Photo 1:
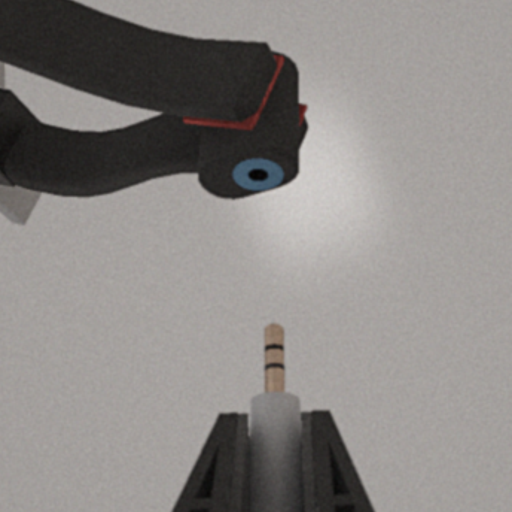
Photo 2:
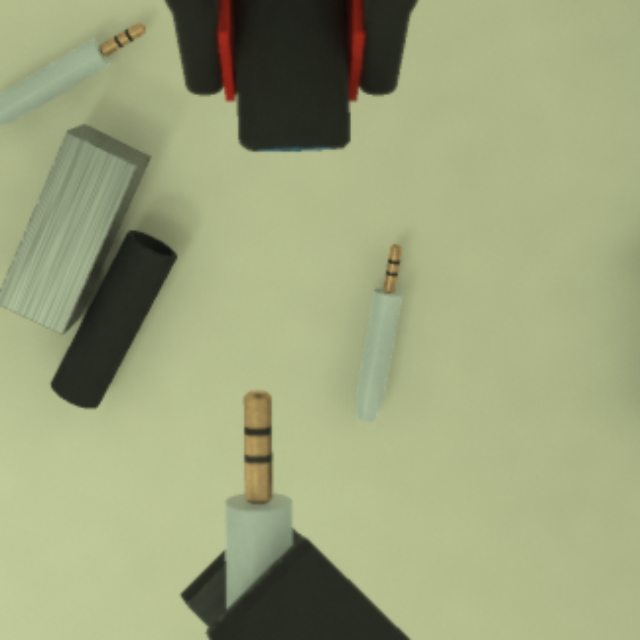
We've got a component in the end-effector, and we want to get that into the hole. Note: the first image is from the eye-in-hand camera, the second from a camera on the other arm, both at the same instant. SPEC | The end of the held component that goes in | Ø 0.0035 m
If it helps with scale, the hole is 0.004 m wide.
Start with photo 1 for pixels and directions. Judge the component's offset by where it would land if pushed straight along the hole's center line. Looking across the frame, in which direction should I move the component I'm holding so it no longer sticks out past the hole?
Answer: To the left.
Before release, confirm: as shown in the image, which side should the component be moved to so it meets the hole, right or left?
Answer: Left
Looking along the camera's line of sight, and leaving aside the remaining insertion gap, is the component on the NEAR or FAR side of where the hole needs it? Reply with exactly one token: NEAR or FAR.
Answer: FAR
